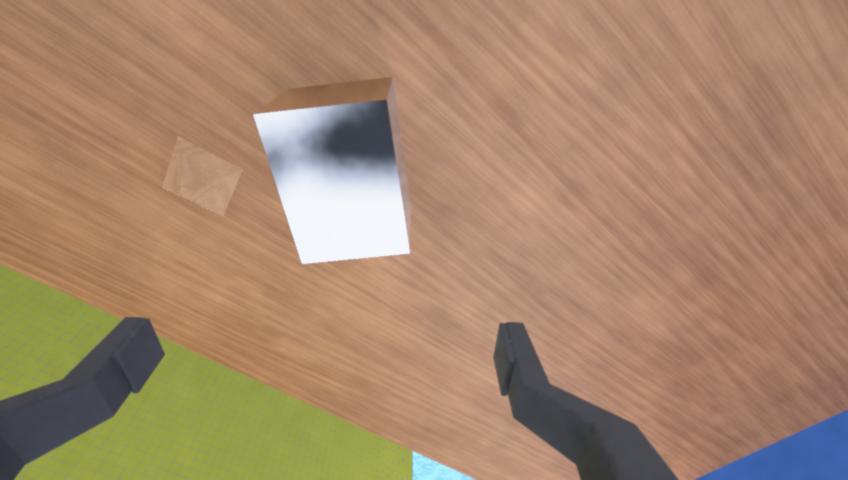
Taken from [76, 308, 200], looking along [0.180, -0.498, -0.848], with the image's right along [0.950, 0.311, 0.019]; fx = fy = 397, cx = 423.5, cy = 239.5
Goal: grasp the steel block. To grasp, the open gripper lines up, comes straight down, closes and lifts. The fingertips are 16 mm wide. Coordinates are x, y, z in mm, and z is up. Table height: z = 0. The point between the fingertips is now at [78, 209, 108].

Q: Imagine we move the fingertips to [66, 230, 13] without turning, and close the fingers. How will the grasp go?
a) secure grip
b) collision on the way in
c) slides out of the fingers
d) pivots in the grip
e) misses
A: a
